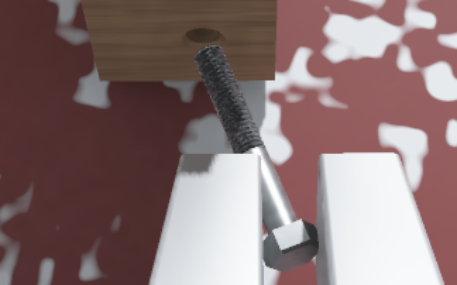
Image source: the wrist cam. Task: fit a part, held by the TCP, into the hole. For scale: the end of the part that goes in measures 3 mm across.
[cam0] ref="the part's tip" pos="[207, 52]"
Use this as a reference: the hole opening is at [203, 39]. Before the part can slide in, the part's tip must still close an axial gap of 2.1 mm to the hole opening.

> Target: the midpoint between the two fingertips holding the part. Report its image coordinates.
[288, 208]
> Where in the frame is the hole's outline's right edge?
[220, 39]
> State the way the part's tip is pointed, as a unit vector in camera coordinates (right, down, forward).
[-0.35, -0.71, 0.61]
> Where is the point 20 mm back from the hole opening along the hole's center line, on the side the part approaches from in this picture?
[199, 236]
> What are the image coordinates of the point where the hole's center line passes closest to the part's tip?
[202, 57]
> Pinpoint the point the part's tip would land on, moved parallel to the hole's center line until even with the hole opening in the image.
[208, 34]
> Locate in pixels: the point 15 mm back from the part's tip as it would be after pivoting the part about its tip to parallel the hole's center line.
[205, 200]
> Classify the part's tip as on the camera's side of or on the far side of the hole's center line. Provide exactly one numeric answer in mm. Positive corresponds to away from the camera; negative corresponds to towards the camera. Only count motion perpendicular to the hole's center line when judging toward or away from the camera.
-1.0
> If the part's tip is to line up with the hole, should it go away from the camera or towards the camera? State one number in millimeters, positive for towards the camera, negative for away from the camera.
-1.0
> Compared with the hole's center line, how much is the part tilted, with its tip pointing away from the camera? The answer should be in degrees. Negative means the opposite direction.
5
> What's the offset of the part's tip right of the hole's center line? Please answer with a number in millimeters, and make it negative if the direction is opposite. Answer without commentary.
0.5
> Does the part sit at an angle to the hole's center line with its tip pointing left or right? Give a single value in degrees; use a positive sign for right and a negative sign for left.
-21
